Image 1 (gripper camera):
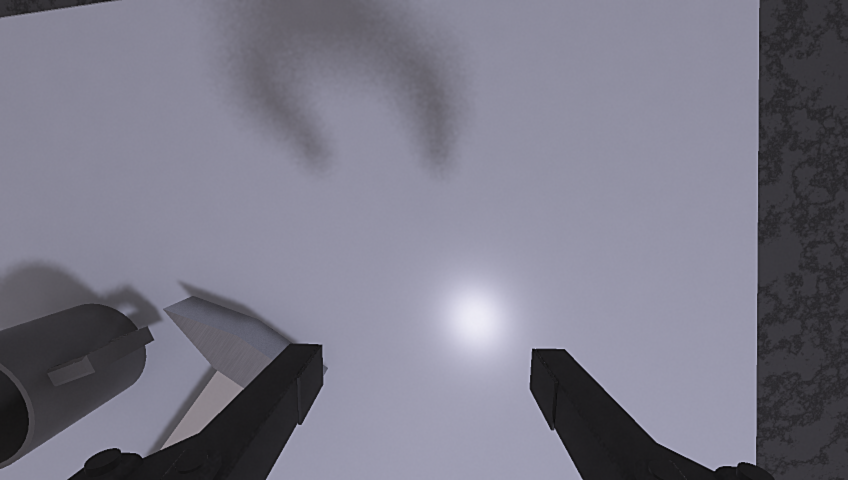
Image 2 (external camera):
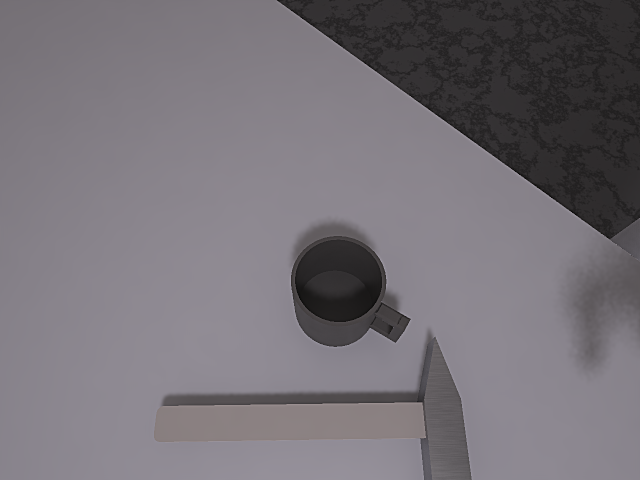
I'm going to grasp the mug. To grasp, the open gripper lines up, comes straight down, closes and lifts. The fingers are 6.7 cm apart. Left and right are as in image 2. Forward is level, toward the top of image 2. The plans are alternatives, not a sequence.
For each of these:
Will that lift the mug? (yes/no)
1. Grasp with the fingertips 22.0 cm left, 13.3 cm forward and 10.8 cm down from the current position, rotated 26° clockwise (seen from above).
yes
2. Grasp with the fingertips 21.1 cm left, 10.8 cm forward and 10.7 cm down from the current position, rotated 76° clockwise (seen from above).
no
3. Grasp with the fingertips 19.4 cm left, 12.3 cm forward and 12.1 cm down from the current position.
yes
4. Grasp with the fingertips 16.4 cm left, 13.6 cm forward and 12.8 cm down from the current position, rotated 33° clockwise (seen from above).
no
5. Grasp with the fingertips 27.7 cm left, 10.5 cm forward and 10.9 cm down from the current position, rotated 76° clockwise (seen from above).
no
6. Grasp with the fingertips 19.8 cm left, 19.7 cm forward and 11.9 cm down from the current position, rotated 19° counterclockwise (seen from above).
no
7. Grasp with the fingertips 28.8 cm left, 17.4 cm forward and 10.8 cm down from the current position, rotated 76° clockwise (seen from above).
no
